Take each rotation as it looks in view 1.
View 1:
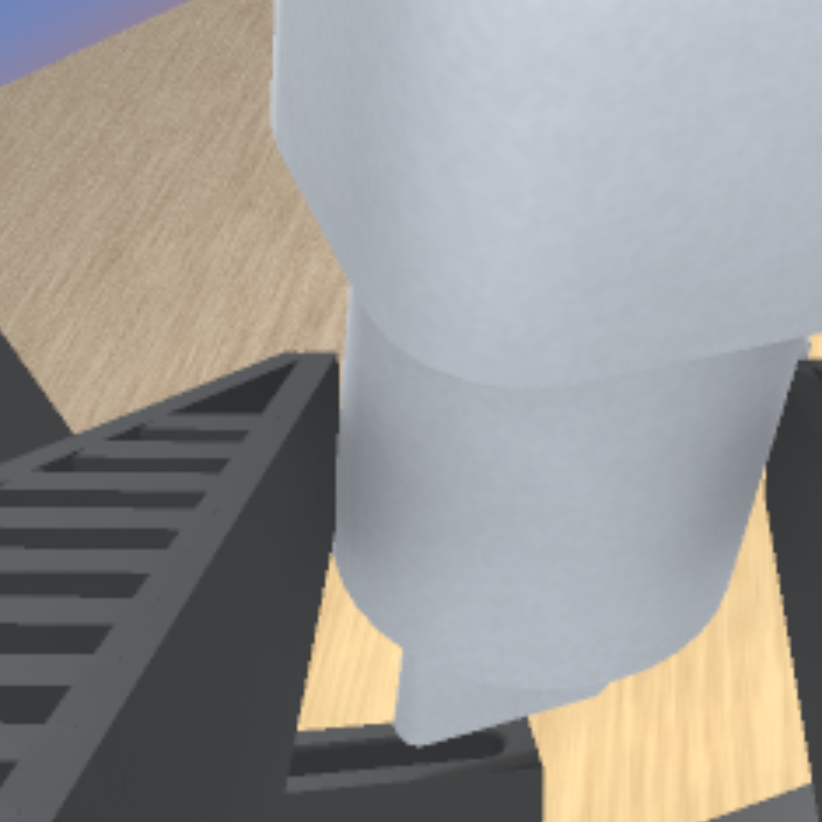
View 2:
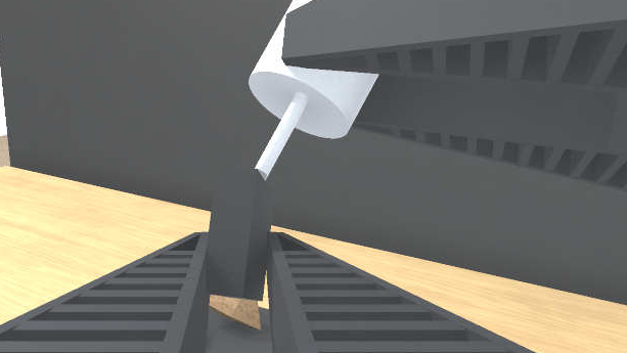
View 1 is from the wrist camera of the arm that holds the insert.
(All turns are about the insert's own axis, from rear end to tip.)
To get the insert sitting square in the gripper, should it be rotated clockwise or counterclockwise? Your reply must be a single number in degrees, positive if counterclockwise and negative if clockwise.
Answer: -24.6

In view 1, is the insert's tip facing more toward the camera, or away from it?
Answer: away
